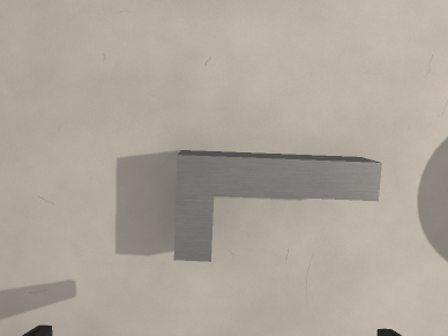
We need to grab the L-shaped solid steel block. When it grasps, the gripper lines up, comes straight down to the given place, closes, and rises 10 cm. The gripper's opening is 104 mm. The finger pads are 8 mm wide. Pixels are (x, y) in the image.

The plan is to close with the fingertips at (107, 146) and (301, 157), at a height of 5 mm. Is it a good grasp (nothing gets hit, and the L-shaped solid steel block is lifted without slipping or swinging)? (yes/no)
no
